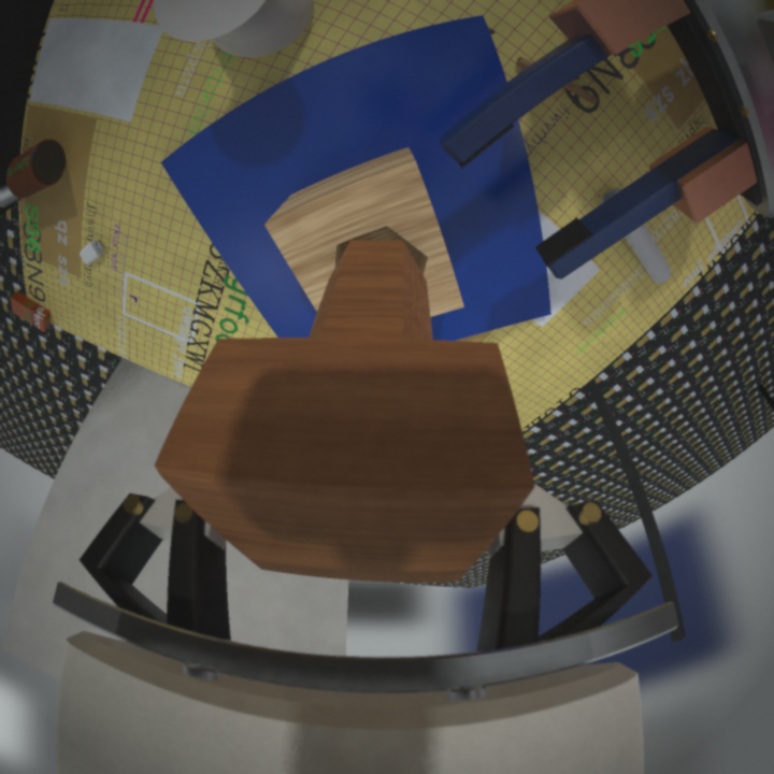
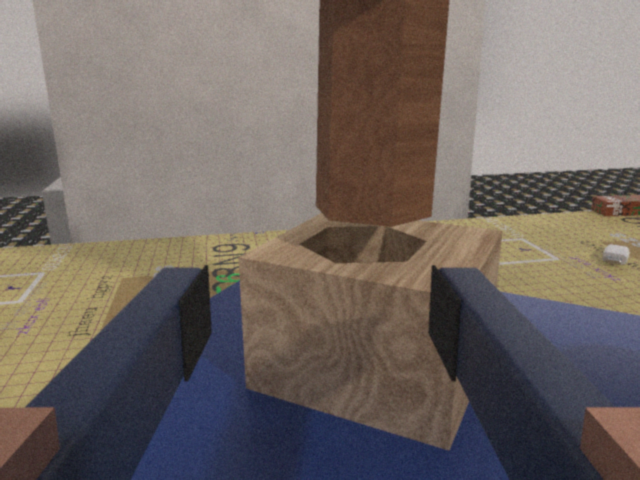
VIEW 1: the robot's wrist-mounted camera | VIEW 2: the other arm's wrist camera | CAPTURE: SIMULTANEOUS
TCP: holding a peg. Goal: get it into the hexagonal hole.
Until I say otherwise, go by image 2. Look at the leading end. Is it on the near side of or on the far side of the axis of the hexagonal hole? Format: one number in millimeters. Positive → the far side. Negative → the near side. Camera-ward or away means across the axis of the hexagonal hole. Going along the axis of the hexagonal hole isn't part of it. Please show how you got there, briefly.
Image 2: leading end at [371, 211], hexagonal hole at [363, 242]
Image 1: leading end at [377, 279], hexagonal hole at [379, 272]
Let g be the gap along the axis, d the offset away from image 2's camera, and s the offset to the right in image 2
s ≈ 2.7 mm
In image 2 it looks 10.7 mm out along the axis: 0.95 g + 0.32 d = 10.7
In image 1 it looks -0.6 mm across the axis (right is positive): -0.7 d - 0.71 s = -0.6
Solving: g = 11.9 mm, d = -1.9 mm
Answer: -1.9
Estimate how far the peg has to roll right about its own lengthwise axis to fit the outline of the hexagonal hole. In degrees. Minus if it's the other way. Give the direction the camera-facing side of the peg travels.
21
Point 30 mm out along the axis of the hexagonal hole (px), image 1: [377, 310]
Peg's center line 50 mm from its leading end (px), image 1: [367, 360]
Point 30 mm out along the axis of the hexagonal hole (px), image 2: [364, 157]
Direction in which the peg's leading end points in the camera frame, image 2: [-0.02, 0.96, 0.29]
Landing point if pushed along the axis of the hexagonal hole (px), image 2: [370, 244]
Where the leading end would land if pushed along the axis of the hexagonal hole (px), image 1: [377, 266]
